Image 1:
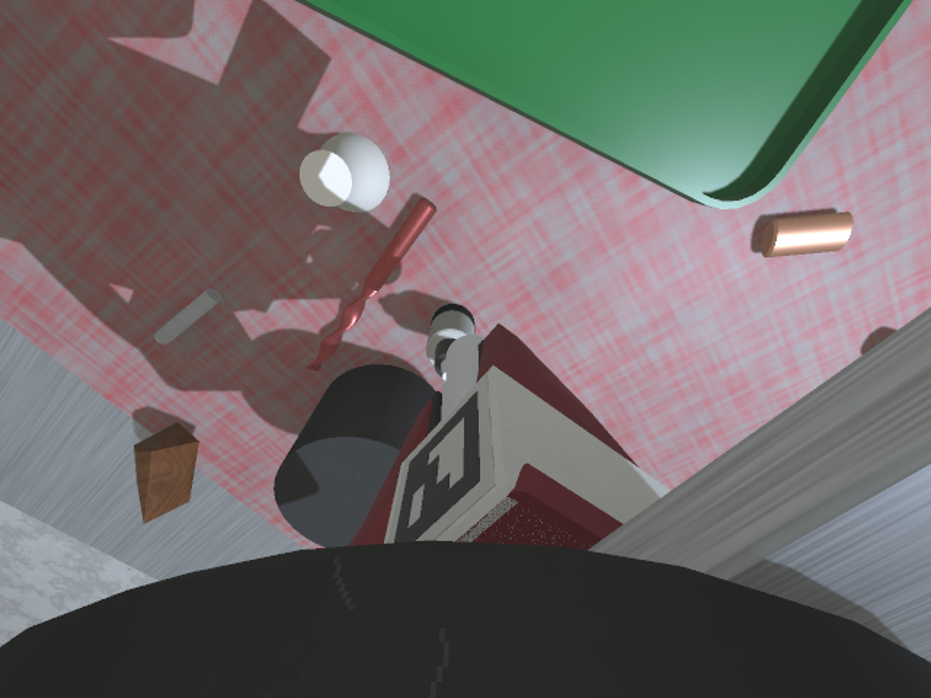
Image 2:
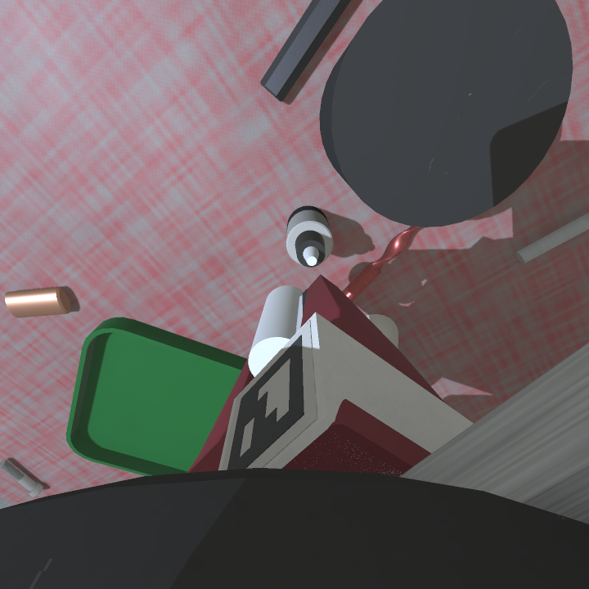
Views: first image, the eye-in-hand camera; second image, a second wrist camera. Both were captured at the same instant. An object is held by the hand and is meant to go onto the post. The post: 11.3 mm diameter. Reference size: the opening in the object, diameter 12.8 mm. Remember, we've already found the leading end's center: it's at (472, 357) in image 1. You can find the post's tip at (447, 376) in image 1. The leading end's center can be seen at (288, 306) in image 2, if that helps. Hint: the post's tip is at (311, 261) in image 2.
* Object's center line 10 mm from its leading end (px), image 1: (474, 375)
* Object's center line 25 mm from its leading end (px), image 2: (281, 347)
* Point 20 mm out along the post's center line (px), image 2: (314, 286)
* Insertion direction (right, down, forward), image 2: [0.01, -0.45, 0.89]
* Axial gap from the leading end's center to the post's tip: 9 mm
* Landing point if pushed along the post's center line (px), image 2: (288, 293)
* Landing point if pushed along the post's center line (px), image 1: (471, 343)
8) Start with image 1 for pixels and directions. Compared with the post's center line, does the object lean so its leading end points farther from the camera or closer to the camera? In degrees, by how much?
Closer, 2°
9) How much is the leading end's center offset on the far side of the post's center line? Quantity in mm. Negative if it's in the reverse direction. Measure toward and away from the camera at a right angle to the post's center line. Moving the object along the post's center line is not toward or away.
-13
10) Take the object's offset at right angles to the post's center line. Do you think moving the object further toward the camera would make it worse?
Yes
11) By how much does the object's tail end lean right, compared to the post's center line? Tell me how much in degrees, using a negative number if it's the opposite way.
3
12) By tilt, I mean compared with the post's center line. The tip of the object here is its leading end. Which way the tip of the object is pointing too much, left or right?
It points too much to the left.
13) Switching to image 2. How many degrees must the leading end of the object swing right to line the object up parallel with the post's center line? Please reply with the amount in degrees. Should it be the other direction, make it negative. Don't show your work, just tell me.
-3
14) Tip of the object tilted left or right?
Right
